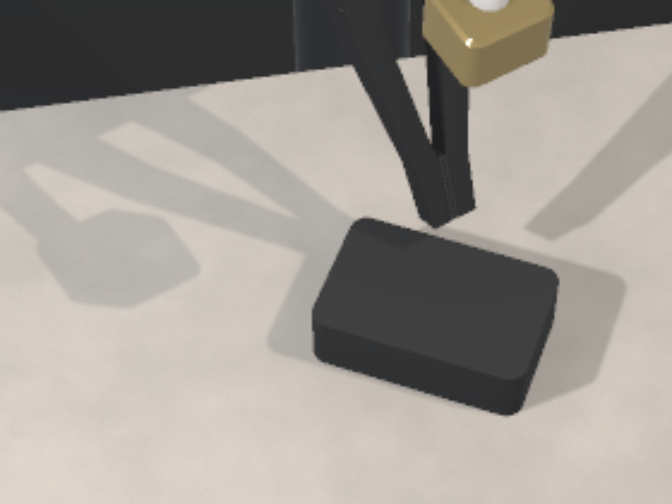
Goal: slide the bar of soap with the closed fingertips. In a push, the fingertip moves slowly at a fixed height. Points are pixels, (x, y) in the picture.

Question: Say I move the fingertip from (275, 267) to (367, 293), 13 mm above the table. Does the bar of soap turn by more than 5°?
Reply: No
